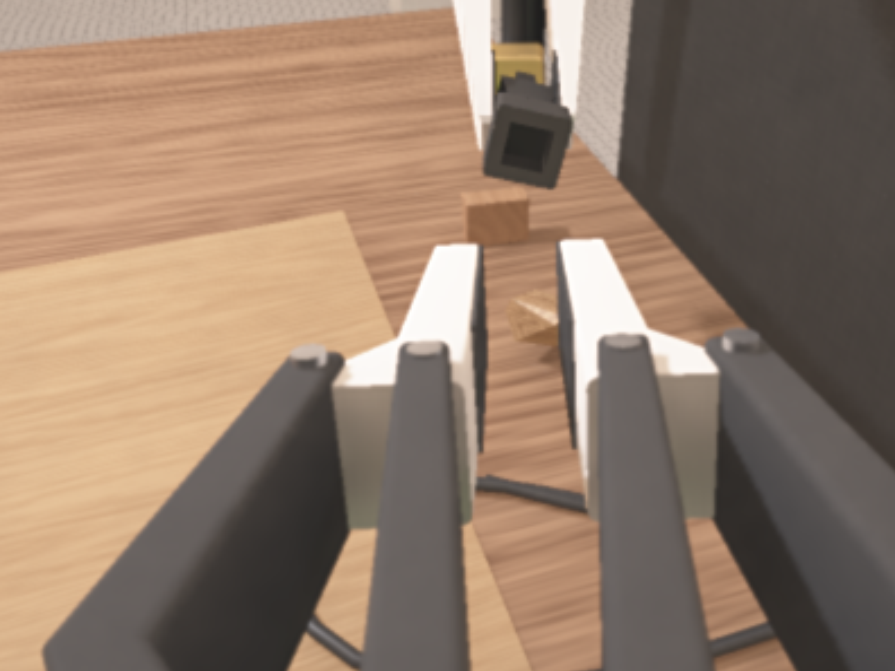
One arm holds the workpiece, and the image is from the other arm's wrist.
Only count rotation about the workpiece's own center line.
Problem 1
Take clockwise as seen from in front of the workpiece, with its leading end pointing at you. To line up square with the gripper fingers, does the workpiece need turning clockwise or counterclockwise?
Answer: counterclockwise
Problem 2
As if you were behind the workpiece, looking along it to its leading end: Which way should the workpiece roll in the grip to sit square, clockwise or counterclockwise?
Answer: clockwise
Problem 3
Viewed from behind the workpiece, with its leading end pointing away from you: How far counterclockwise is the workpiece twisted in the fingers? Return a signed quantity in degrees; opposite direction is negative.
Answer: 13
